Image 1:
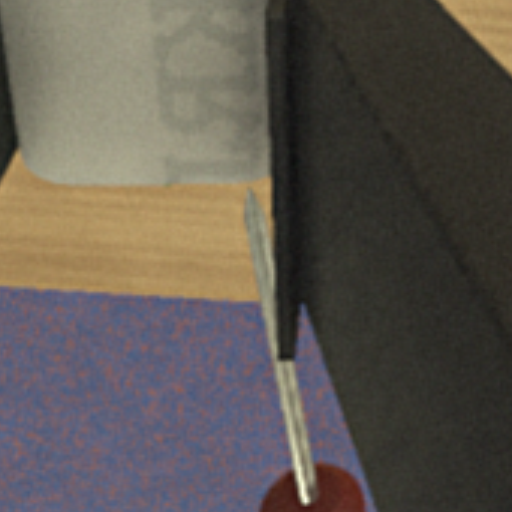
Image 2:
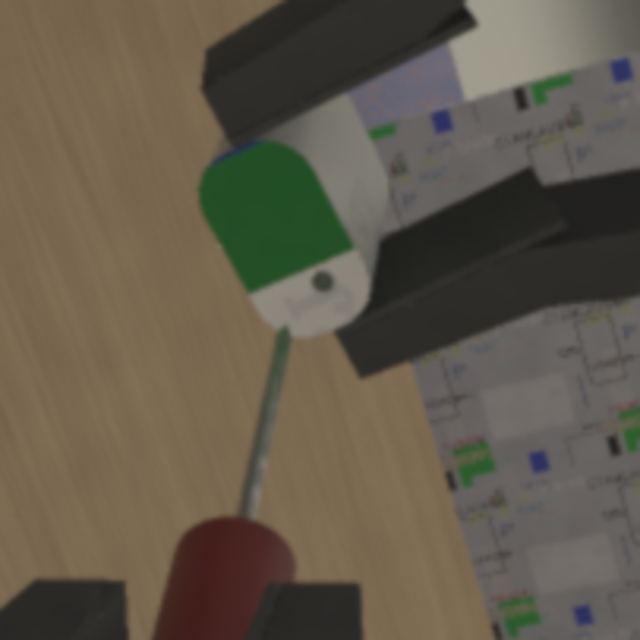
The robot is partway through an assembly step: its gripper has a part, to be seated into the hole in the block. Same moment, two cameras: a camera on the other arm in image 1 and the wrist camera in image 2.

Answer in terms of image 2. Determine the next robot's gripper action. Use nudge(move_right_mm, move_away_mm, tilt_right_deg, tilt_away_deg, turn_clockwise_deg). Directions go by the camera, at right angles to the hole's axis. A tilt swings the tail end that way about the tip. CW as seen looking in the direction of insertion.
nudge(2.4, -2.4, -2, -5, 0)
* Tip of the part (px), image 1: (249, 188)
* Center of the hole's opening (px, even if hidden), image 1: (237, 140)
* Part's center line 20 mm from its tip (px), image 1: (282, 357)
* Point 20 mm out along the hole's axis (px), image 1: (251, 328)
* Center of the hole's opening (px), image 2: (321, 283)
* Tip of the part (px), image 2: (286, 325)
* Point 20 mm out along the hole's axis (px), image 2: (301, 361)
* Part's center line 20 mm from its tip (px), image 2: (264, 429)
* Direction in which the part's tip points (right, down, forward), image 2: [0.00, -0.61, 0.80]
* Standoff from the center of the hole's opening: 7.8 mm
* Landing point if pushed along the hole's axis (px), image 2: (294, 296)
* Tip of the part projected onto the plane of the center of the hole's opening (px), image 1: (244, 113)

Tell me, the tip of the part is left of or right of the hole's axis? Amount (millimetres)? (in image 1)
0.7 mm right

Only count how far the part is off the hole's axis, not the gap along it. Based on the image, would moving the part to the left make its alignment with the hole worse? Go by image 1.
No
